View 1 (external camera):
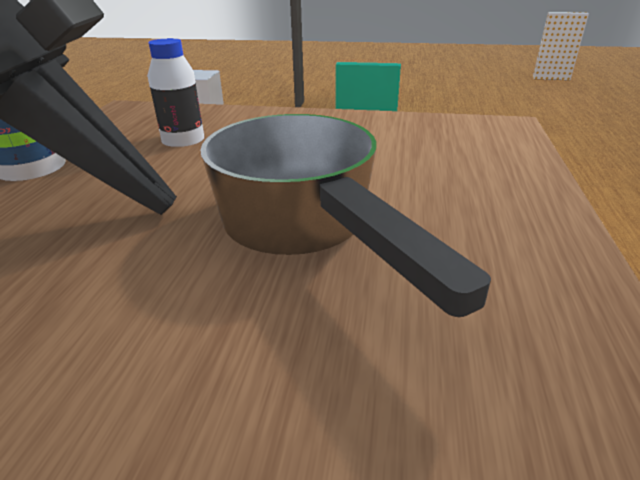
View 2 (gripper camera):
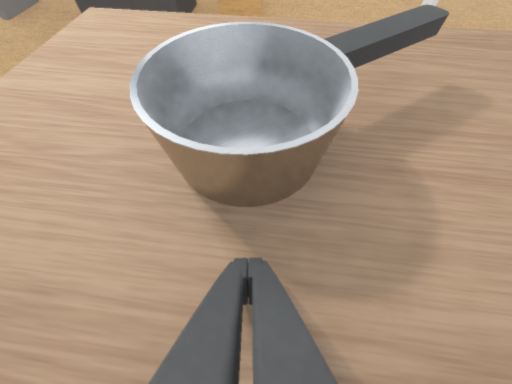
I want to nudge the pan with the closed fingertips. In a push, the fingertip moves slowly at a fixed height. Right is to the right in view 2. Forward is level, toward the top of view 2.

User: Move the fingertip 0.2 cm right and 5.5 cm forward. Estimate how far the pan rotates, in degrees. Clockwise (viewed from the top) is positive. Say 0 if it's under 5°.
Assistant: 0

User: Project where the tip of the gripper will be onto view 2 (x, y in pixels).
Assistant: (253, 182)

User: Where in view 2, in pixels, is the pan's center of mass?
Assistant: (257, 117)
